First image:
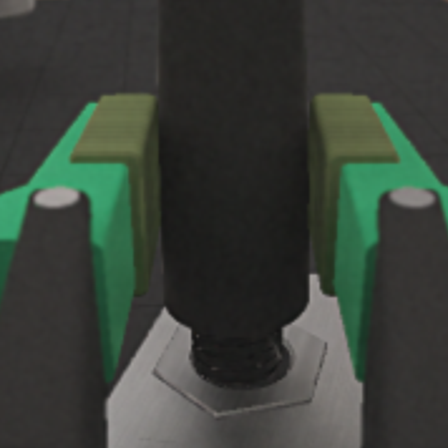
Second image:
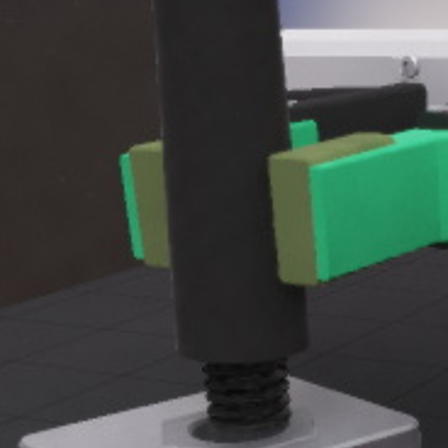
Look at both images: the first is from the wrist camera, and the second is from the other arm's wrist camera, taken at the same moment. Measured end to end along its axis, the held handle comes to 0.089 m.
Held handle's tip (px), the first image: x=237, y=360
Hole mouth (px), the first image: x=242, y=355
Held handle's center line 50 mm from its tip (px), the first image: x=232, y=86
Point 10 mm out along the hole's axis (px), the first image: x=242, y=310
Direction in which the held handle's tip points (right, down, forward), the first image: [0.02, 0.94, 0.35]
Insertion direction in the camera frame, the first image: [0.00, 0.93, 0.36]
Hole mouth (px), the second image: x=238, y=426
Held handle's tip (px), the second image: x=249, y=419
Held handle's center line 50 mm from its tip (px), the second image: x=226, y=135
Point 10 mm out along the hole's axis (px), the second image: x=233, y=373
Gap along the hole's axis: 0.8 mm
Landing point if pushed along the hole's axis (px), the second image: x=250, y=423
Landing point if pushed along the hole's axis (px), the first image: x=237, y=363

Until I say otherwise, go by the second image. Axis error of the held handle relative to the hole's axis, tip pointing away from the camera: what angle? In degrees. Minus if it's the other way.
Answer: 1.1

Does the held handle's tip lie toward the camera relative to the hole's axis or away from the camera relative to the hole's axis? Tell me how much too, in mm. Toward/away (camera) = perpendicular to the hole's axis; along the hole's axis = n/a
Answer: Away, 1.1 mm
